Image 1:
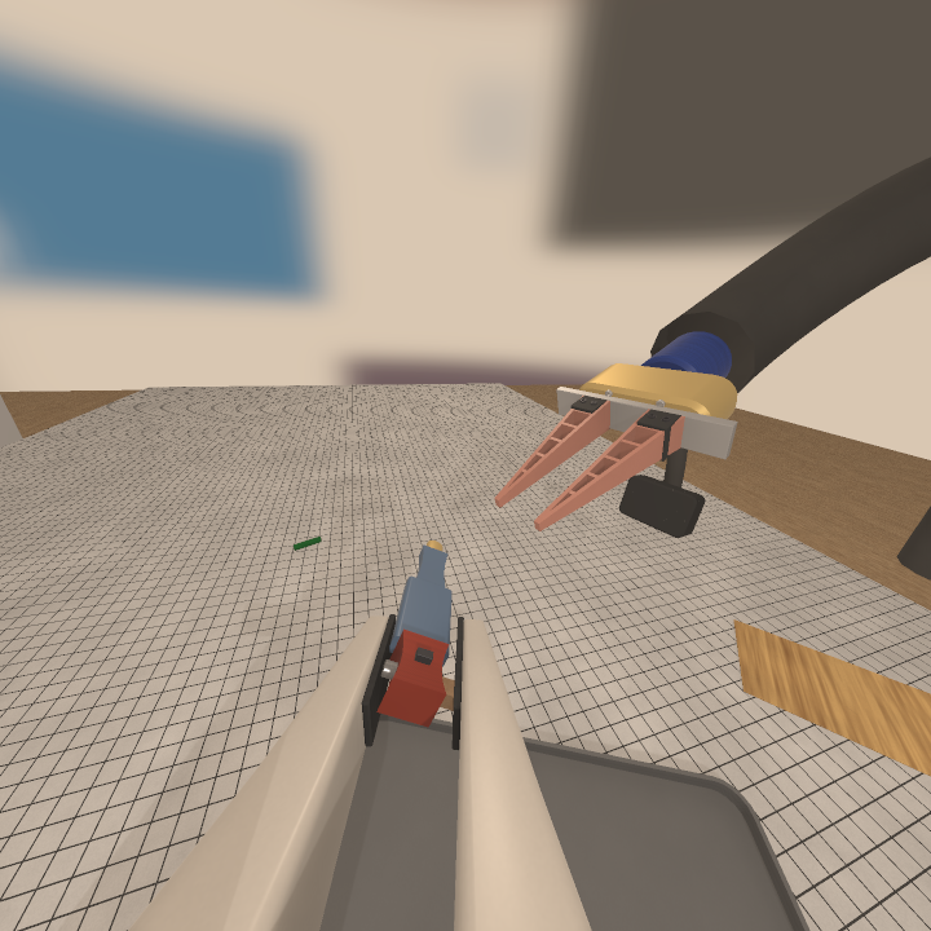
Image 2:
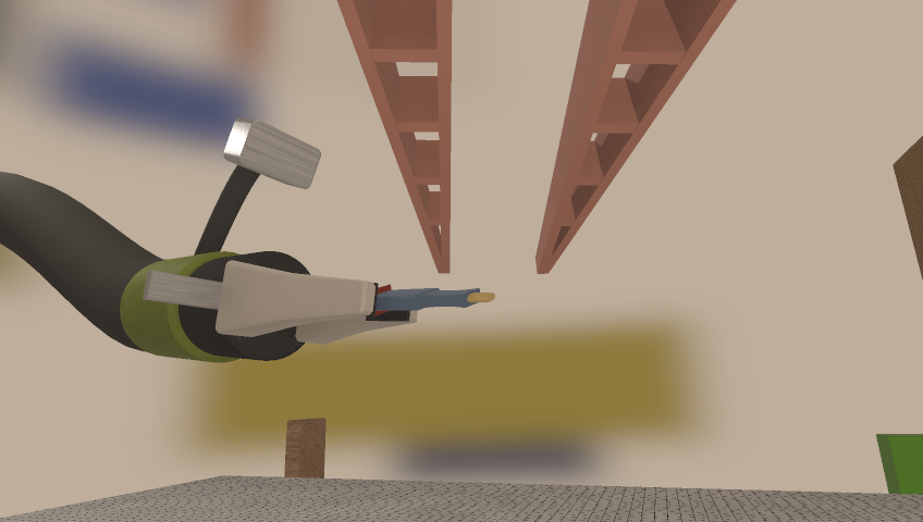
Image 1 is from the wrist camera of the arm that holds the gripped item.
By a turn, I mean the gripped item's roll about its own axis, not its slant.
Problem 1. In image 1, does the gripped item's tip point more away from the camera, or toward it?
Away

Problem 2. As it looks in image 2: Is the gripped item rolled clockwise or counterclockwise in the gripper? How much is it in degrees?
Counterclockwise, 21.4 degrees

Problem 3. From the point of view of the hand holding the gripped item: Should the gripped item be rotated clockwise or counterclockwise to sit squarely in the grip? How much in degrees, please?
Counterclockwise, 21.4 degrees

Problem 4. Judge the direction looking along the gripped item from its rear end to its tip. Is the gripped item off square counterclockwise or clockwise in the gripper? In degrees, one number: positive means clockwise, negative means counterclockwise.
21.4
